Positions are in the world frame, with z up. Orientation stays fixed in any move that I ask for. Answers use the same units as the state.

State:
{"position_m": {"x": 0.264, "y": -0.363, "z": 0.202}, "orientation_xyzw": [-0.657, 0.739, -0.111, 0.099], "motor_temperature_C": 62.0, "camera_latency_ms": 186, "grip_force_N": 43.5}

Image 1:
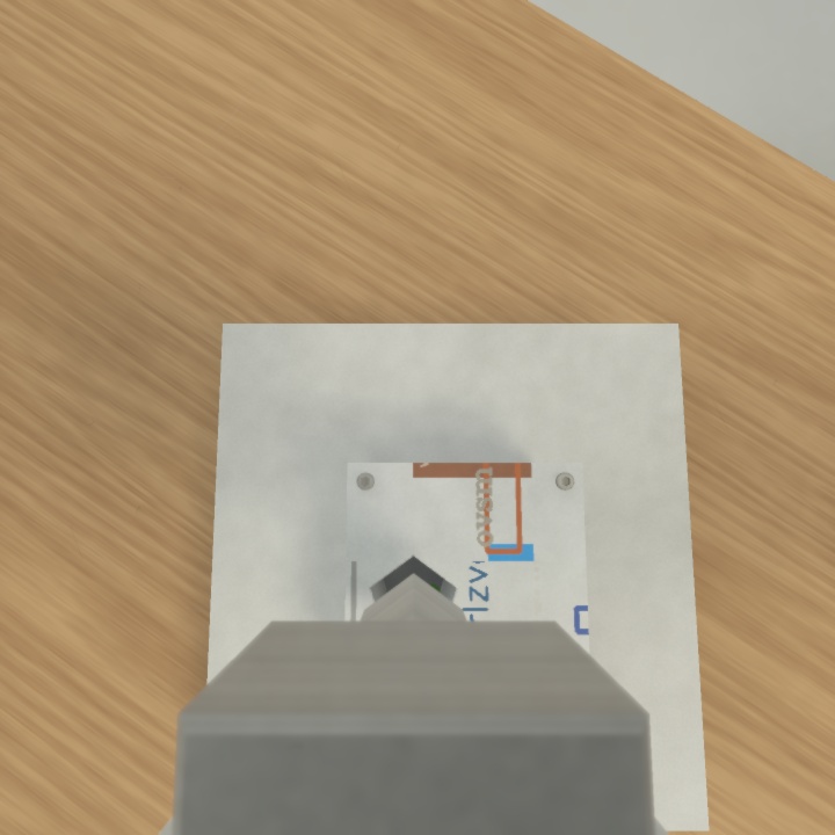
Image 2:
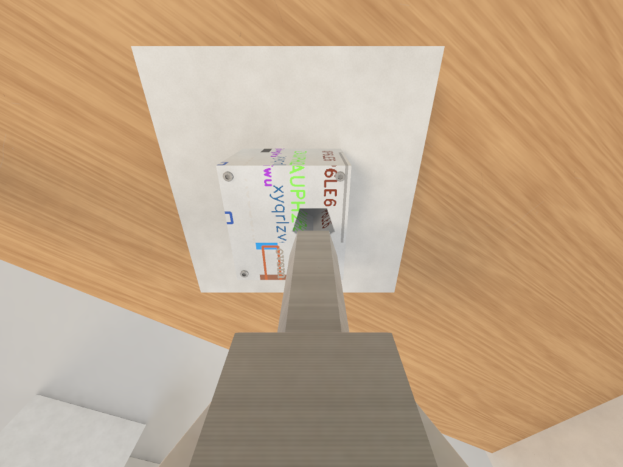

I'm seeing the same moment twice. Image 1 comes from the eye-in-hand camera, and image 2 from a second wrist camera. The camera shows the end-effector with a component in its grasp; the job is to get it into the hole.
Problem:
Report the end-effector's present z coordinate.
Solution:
0.202 m

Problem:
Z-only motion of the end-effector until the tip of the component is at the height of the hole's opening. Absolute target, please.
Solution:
{"x": 0.264, "y": -0.363, "z": 0.178}
